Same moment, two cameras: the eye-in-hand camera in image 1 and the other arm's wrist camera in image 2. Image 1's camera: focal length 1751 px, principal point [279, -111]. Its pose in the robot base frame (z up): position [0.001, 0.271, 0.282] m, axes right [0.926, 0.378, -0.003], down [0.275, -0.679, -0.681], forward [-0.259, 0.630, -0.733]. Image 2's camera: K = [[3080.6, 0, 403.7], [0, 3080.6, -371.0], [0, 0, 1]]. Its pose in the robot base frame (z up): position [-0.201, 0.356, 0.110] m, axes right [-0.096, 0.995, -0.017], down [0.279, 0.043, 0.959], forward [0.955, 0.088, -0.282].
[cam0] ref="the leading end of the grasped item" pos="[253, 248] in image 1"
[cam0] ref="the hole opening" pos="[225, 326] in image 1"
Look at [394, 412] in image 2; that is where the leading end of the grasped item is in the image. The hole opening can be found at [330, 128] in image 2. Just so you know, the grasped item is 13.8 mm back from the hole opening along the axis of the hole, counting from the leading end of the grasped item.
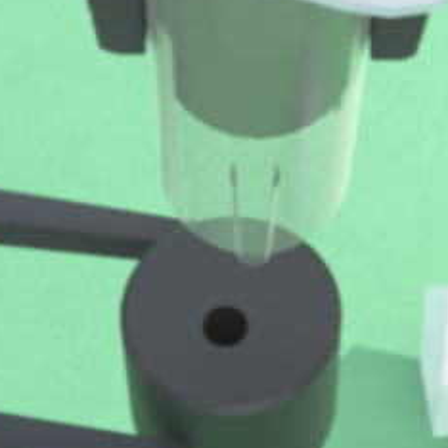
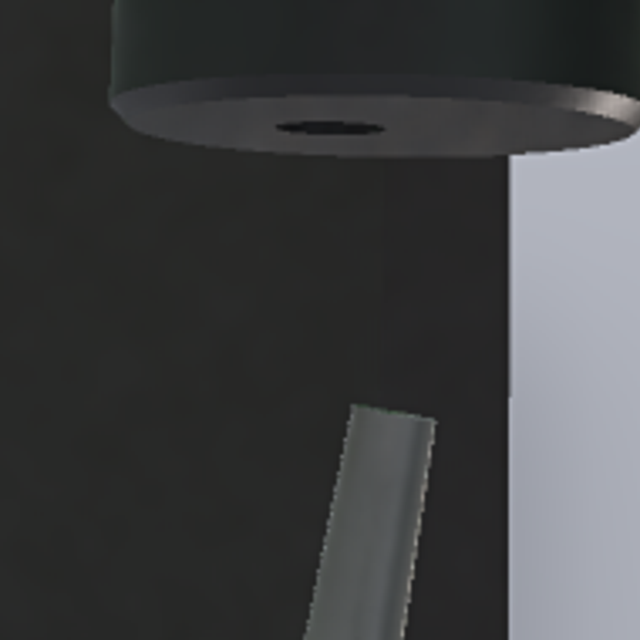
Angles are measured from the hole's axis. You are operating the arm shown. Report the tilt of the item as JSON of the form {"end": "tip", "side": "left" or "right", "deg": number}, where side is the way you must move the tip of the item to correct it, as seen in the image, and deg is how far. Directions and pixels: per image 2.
{"end": "tip", "side": "left", "deg": 9}
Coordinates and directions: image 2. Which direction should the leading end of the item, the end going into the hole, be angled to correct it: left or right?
left
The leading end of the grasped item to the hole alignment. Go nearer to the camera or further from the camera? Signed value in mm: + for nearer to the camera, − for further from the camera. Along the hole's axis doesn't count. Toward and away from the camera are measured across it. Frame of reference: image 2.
2.5
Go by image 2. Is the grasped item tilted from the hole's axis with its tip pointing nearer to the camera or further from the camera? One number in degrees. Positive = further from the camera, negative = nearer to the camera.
-4
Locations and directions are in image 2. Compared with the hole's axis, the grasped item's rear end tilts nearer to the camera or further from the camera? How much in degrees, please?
further, 4°
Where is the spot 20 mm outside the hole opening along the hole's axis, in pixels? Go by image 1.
[221, 239]
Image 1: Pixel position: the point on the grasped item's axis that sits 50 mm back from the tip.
[257, 51]
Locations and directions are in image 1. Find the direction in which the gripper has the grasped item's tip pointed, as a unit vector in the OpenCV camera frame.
[-0.02, 0.54, 0.84]
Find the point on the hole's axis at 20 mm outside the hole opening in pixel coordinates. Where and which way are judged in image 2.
[321, 541]
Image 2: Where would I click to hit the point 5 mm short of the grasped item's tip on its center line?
[376, 515]
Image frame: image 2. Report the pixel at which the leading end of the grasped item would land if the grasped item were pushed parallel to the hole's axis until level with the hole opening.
[398, 135]
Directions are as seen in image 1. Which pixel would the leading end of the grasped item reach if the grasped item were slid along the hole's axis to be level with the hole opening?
[253, 307]
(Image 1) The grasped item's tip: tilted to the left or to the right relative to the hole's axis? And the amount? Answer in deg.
left, 1°
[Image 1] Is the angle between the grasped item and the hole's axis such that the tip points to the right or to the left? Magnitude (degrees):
left, 1°
